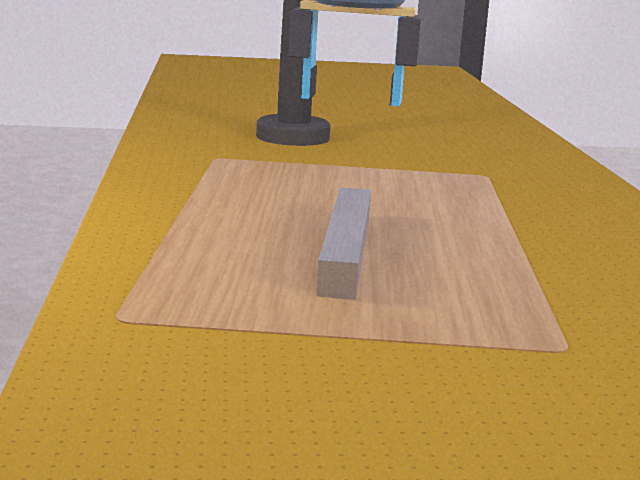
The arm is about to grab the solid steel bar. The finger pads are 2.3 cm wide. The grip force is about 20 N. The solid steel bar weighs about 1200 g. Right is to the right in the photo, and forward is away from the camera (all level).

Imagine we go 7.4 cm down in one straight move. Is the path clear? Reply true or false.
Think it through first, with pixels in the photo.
Path of the gripper's tip: (351, 99) to (345, 191)
Height above the table: 12.4 cm to 4.9 cm
Nothing is in the way.
Answer: true
